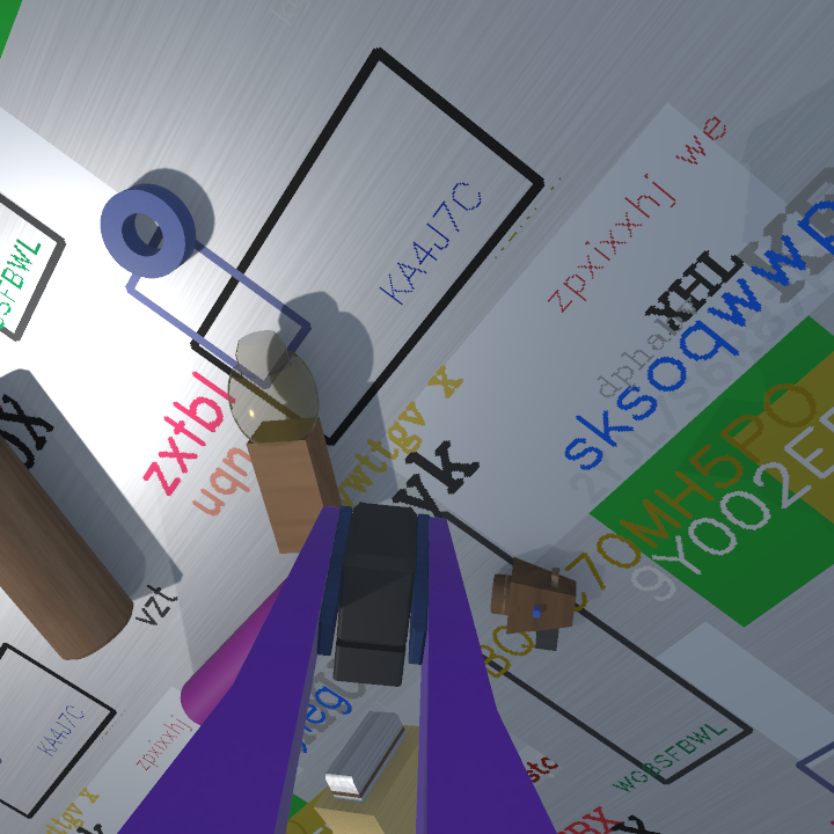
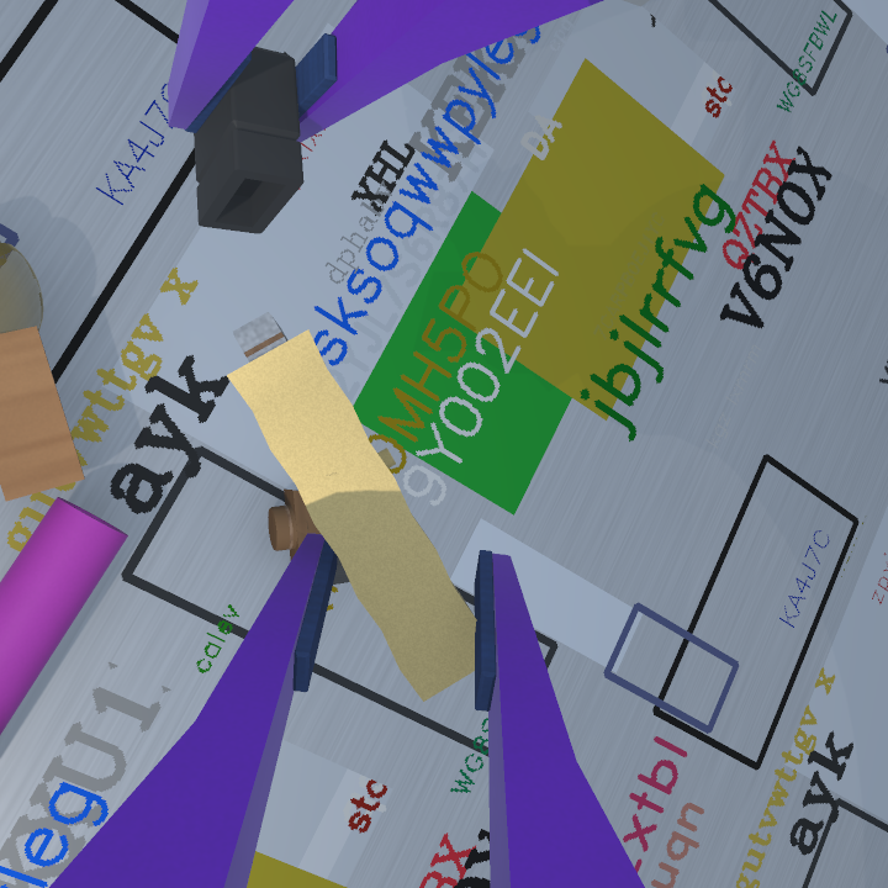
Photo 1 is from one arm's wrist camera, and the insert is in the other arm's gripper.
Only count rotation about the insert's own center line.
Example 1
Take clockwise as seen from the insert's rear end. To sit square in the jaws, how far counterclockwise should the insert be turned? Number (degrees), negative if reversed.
5.2
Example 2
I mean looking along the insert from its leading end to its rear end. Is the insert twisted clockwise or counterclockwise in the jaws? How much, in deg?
counterclockwise, 5.2°
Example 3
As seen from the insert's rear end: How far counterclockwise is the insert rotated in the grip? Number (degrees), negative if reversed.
-5.2
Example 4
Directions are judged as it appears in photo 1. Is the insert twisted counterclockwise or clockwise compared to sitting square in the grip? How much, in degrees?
counterclockwise, 5.2°
